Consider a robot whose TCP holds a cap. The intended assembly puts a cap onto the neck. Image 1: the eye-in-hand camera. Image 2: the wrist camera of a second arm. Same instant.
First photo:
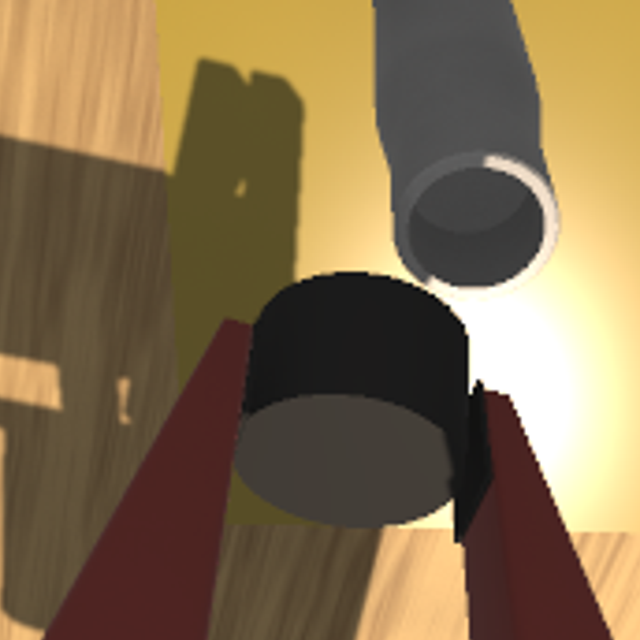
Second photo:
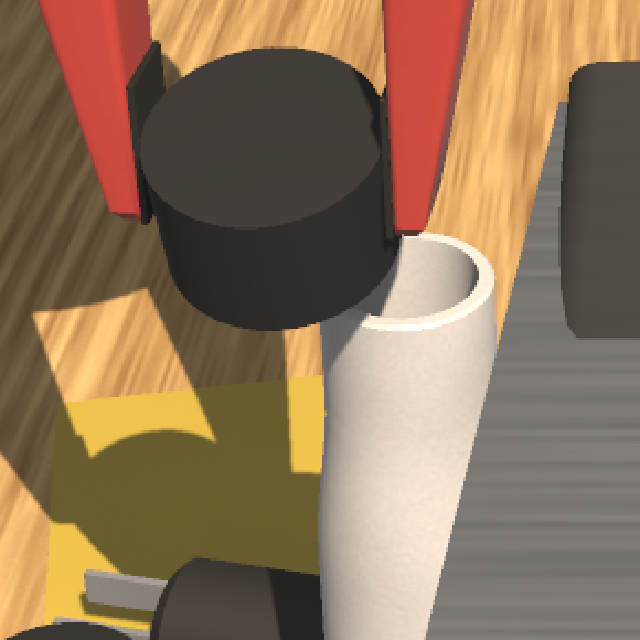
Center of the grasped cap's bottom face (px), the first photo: [362, 344]
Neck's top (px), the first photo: [476, 229]
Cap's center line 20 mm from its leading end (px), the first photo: [348, 459]
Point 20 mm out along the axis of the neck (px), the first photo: [487, 299]
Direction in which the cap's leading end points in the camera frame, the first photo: [0.10, -0.76, 0.65]
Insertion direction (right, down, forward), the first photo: [0.00, -0.53, 0.85]
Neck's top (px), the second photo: [406, 277]
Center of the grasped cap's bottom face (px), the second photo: [285, 239]
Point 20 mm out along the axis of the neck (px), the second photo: [401, 156]
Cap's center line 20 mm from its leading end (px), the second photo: [265, 139]
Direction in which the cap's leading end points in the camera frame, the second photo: [-0.02, 0.70, 0.71]
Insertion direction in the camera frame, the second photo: [-0.04, 0.89, 0.46]
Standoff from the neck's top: 15 mm
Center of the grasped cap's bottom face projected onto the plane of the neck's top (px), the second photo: [292, 332]
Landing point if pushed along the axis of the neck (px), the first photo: [362, 289]
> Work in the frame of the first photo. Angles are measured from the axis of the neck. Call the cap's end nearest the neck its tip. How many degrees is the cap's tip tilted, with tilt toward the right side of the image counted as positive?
6.9°
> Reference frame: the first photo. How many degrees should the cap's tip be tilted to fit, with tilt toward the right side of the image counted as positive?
-6.9°
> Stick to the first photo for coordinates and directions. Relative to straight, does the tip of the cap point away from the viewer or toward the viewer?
toward
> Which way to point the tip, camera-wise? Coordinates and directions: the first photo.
Away from the camera.
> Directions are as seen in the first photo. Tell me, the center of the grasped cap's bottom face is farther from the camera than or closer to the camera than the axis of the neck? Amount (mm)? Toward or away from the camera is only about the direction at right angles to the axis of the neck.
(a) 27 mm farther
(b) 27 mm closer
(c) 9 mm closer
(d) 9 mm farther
d
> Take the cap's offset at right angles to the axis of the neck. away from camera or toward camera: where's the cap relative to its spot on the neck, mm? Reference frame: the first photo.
away from camera, 9 mm
